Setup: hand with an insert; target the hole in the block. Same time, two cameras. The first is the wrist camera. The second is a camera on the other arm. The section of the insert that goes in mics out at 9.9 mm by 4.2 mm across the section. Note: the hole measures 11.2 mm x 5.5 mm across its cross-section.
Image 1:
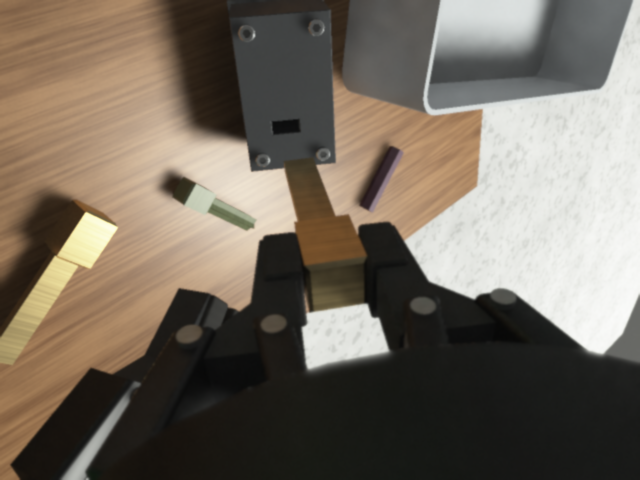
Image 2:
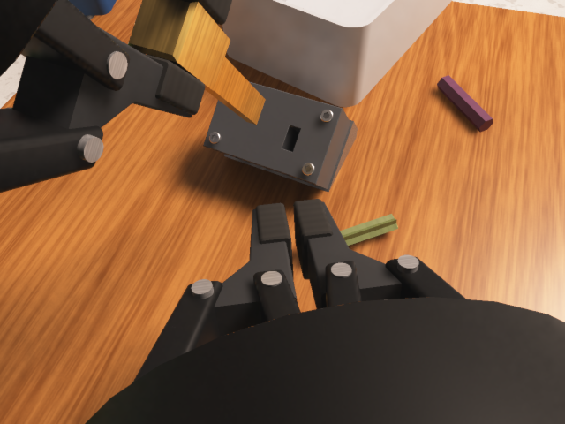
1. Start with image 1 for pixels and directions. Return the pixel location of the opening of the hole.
[285, 126]
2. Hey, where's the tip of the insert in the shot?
[298, 164]
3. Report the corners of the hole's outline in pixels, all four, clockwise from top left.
[271, 121], [299, 118], [300, 132], [272, 134]
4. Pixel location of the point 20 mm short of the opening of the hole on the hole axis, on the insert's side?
[289, 146]
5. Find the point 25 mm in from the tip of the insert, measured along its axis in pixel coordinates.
[310, 201]
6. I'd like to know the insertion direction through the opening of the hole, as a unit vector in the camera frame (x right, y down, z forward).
[-0.13, -0.55, 0.83]
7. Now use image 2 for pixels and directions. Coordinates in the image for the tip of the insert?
[256, 110]
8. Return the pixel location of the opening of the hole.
[290, 138]
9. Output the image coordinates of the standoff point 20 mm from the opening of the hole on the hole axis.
[278, 129]
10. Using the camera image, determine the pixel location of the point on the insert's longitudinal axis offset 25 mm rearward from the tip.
[230, 87]
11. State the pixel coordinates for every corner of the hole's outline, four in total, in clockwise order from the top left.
[289, 125], [300, 128], [292, 151], [281, 148]
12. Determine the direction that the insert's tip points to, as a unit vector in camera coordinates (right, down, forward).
[0.26, 0.06, 0.96]
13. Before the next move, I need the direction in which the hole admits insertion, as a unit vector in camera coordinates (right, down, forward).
[0.28, 0.02, 0.96]
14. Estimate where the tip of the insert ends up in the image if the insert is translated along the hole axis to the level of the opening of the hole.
[286, 133]
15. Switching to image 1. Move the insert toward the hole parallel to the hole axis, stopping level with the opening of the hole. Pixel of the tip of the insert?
[289, 119]
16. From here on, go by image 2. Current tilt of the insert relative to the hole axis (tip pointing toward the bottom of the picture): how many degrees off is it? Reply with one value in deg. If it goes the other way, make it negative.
2
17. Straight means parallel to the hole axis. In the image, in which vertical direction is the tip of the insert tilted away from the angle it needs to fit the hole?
Down
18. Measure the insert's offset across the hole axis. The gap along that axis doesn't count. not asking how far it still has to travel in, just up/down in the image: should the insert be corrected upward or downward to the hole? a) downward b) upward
a
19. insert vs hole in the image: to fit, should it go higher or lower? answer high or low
low
